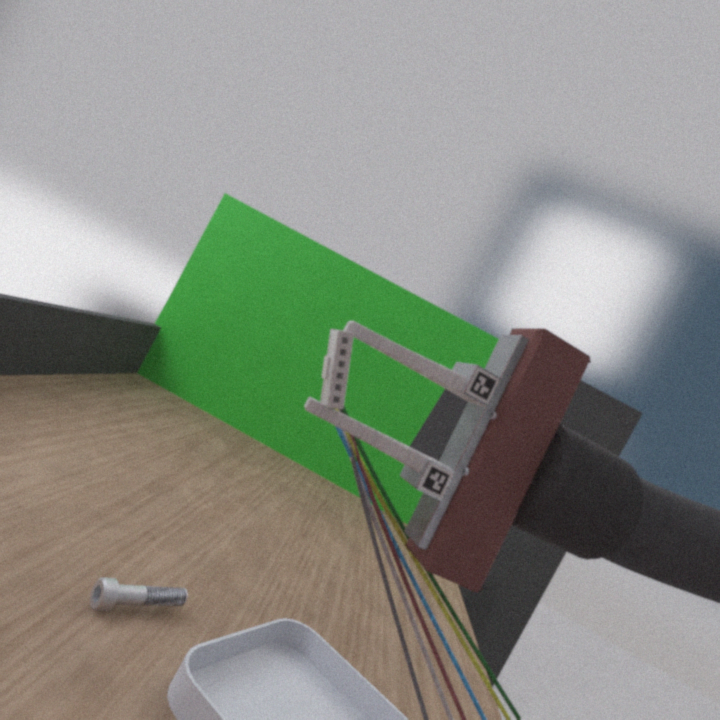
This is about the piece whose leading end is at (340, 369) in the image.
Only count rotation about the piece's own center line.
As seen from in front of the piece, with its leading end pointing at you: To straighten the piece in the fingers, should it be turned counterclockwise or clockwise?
Clockwise
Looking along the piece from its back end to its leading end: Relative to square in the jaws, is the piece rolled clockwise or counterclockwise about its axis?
Clockwise
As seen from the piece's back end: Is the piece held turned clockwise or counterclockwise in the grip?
Clockwise
